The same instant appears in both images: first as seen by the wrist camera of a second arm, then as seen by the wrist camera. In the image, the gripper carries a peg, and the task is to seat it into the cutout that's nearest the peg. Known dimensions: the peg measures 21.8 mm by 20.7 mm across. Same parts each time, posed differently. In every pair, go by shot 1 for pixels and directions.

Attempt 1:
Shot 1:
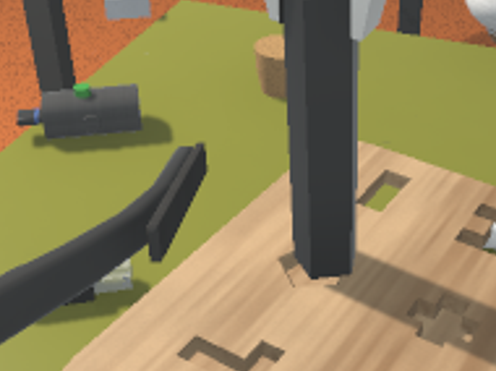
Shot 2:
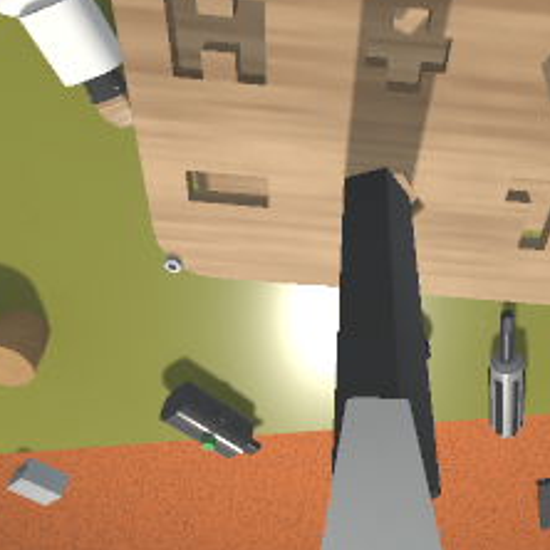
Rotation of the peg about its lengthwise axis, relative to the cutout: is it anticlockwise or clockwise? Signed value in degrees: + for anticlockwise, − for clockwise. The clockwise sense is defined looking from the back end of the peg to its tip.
5
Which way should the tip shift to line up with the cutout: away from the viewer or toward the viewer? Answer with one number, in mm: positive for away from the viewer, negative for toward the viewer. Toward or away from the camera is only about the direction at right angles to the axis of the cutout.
-2.5
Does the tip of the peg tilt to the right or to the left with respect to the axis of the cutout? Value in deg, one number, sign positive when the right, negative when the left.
2
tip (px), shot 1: (326, 258)
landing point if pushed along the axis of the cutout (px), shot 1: (326, 260)

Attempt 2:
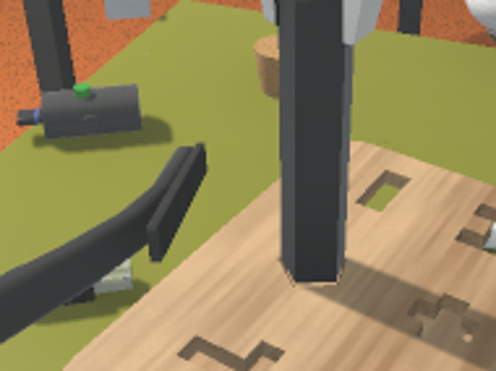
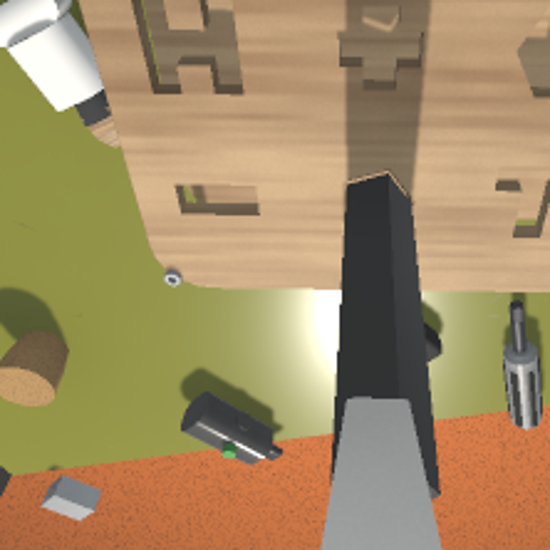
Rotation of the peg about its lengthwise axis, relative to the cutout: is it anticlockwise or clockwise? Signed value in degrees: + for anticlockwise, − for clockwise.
0
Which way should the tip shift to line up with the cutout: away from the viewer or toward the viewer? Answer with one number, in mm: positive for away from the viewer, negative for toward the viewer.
0.0
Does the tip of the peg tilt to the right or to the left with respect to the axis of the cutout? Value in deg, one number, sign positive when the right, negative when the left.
0
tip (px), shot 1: (313, 263)
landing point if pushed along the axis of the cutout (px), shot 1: (313, 264)

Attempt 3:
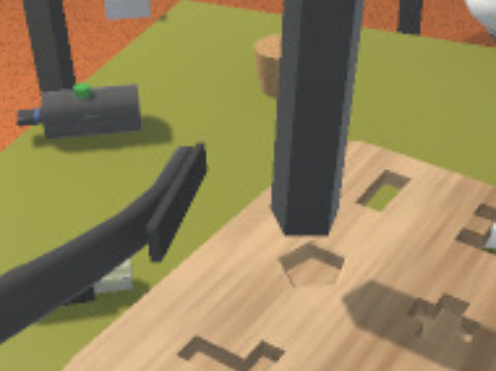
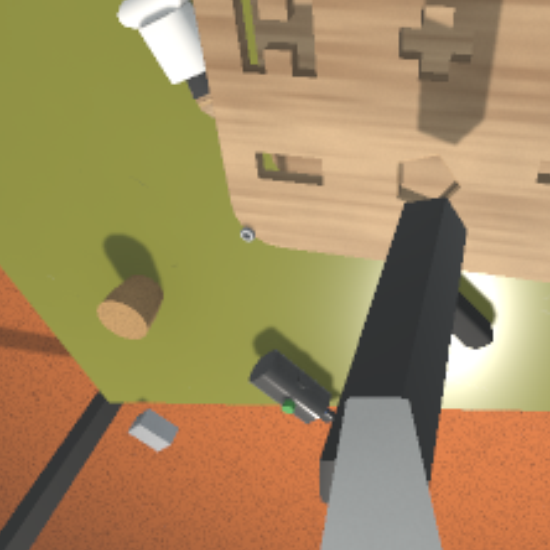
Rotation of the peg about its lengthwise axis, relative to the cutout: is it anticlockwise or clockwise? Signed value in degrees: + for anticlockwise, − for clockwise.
-1
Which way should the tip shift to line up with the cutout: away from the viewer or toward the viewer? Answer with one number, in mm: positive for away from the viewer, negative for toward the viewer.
4.3
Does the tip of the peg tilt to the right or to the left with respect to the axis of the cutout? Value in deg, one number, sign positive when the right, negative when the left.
-4
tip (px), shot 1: (305, 216)
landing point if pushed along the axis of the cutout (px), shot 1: (304, 273)

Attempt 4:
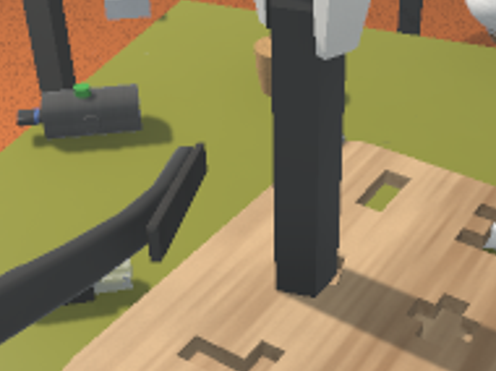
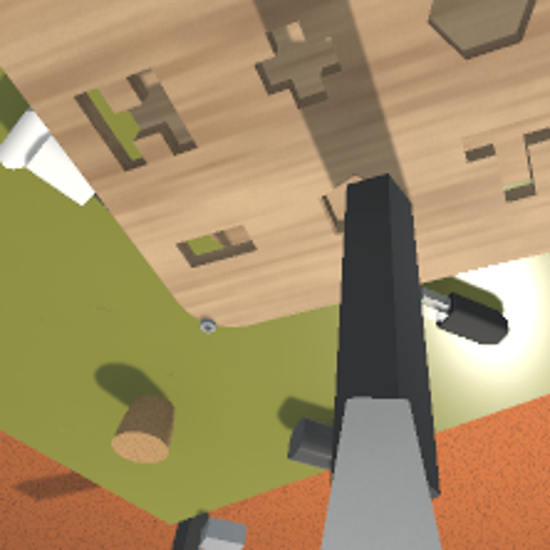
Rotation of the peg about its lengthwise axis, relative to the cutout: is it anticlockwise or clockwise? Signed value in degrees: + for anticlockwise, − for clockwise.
-19
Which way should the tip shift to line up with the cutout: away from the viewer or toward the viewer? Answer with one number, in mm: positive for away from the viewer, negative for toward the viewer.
5.5
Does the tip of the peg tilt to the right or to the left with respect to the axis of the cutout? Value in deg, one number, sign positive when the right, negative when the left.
0
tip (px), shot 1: (303, 275)
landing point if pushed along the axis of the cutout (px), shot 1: (303, 275)

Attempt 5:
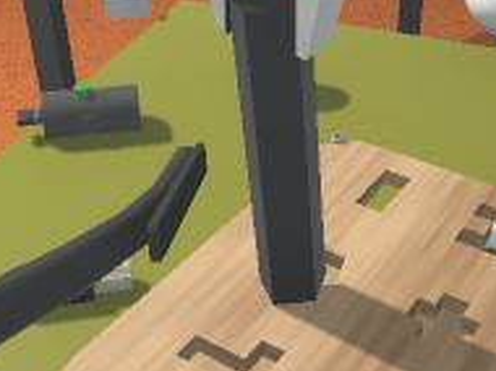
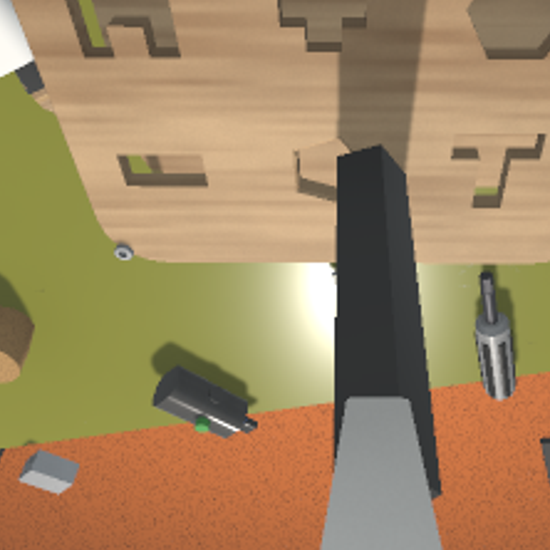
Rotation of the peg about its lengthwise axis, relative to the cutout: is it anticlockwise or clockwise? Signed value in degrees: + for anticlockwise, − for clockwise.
0
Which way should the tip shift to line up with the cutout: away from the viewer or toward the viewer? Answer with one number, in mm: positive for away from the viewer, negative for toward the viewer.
10.2
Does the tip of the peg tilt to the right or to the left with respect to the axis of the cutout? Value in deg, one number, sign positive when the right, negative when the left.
4
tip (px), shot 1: (293, 283)
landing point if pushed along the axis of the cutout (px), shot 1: (293, 285)
